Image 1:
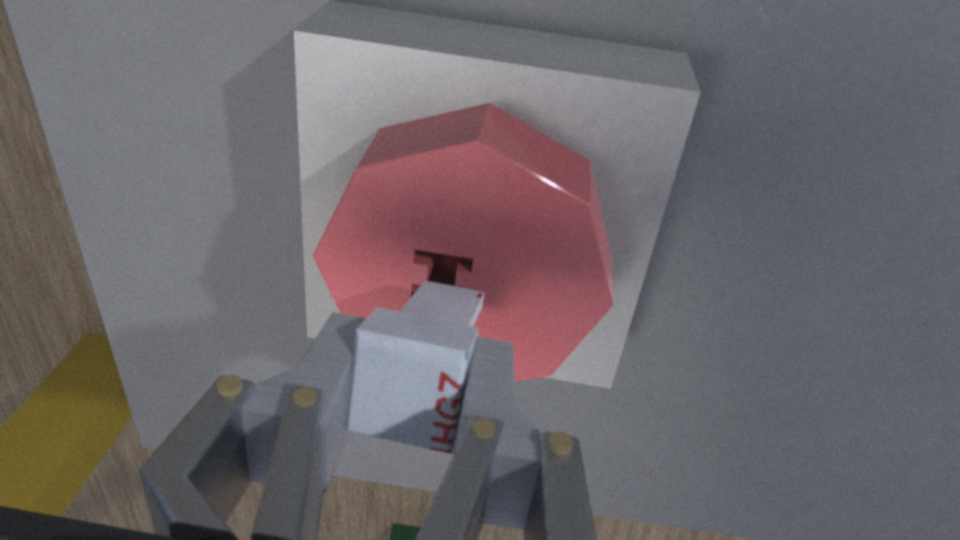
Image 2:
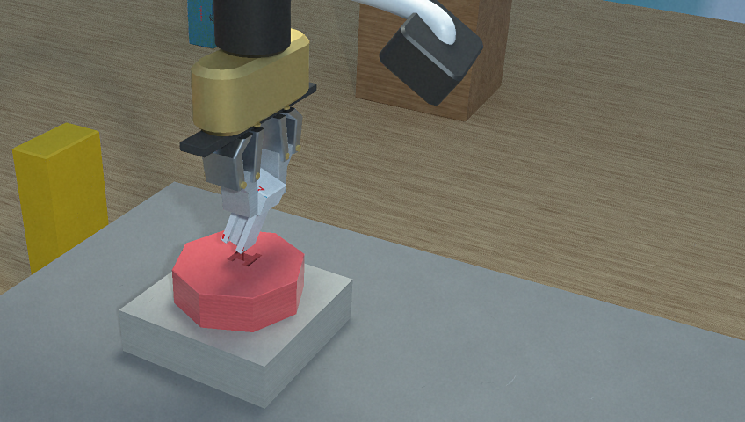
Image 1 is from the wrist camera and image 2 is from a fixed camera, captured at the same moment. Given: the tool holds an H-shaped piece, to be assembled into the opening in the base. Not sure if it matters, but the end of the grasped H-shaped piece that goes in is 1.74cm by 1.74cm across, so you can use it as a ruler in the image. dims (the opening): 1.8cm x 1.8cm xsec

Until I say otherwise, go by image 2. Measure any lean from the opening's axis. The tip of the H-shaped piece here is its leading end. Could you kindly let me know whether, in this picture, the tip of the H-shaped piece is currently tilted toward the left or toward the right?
The tip is tilted toward the left.

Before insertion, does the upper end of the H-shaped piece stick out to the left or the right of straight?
right

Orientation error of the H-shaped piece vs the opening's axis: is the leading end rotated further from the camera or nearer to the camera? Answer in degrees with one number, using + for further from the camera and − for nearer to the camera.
+9

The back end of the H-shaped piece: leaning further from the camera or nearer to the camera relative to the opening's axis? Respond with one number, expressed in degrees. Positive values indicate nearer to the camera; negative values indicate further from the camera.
+9

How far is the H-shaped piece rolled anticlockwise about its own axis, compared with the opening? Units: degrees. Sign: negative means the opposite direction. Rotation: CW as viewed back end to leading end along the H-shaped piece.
0

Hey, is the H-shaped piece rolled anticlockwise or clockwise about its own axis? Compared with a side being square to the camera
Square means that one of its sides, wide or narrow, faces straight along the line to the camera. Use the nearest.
clockwise

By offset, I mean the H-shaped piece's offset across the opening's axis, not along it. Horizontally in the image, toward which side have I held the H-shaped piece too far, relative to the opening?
The left.

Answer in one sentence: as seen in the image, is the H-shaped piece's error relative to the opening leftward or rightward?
Its error is leftward.

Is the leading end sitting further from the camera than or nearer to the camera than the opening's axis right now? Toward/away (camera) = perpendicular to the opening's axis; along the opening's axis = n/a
nearer

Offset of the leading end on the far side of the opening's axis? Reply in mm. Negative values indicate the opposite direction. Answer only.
-3.4
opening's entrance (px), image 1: (441, 278)
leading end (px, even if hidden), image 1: (451, 313)
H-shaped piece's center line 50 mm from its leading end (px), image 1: (409, 383)
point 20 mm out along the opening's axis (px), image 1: (429, 319)
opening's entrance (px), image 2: (244, 257)
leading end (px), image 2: (237, 243)
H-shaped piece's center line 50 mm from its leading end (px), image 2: (259, 187)
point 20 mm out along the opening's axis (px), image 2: (244, 232)
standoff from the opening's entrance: 13.7 mm
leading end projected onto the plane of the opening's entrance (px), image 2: (237, 259)
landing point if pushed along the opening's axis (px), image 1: (458, 286)

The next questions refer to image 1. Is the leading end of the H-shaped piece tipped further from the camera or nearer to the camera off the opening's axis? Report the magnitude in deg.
further, 19 deg

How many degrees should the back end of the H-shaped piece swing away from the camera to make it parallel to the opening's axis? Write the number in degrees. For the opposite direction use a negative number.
+19

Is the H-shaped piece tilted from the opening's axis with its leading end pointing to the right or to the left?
right

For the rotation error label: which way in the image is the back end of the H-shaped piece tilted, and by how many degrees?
Left, 6°
